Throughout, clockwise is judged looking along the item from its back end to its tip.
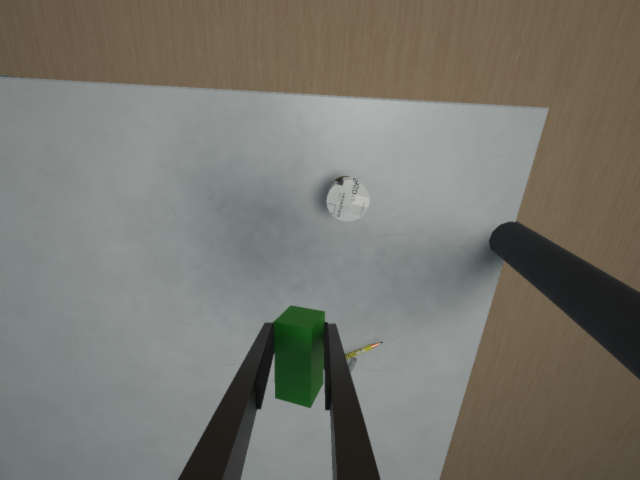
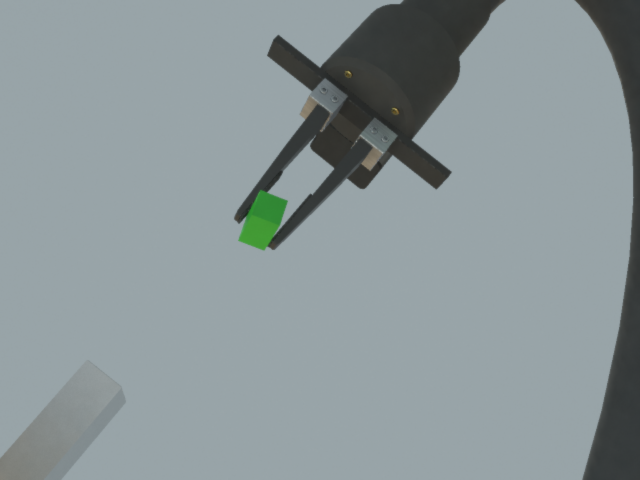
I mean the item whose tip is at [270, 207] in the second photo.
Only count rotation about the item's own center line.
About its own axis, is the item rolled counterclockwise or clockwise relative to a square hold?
clockwise
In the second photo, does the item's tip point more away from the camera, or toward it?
toward
